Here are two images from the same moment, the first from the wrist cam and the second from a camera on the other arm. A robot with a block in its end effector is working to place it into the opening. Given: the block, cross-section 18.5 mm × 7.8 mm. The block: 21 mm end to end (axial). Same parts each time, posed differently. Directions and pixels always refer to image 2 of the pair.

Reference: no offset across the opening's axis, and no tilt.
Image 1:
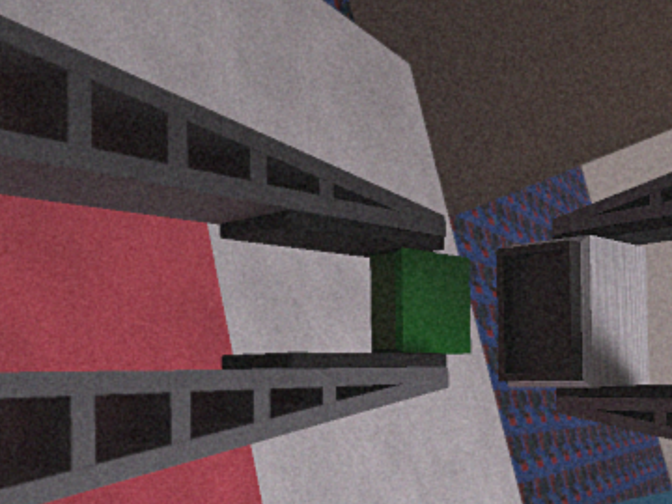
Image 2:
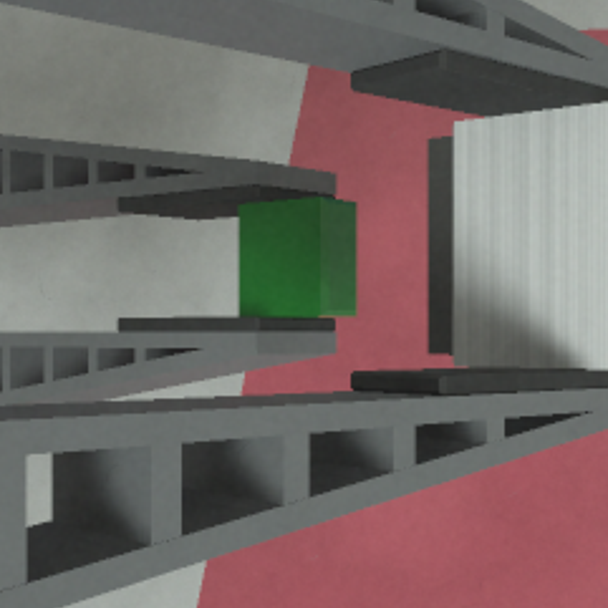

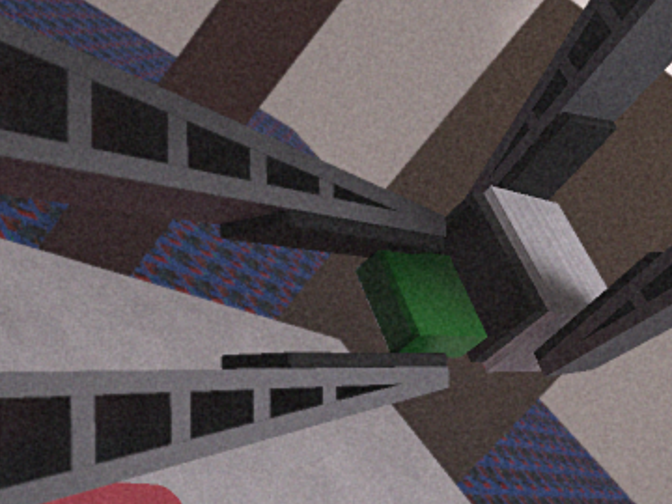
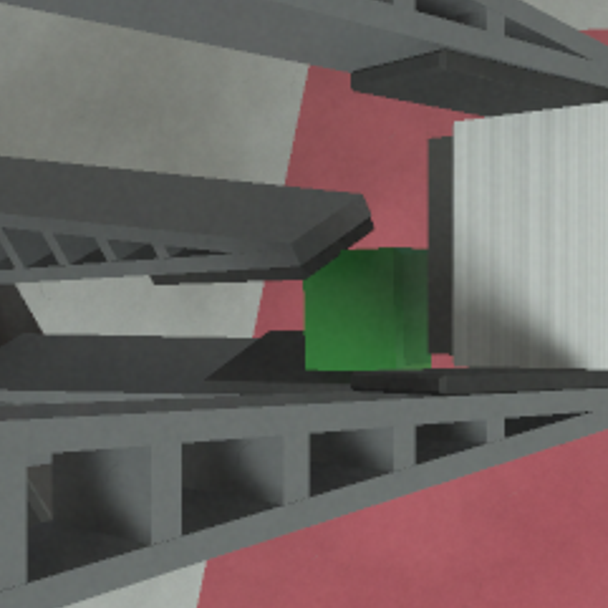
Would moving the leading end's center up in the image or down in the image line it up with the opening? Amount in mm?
8.3 mm up
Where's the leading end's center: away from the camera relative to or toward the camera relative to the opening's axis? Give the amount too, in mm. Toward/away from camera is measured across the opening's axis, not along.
0.9 mm toward
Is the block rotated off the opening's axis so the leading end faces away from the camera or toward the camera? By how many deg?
0 degrees
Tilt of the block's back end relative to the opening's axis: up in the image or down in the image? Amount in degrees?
0 degrees
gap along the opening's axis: 10.6 mm
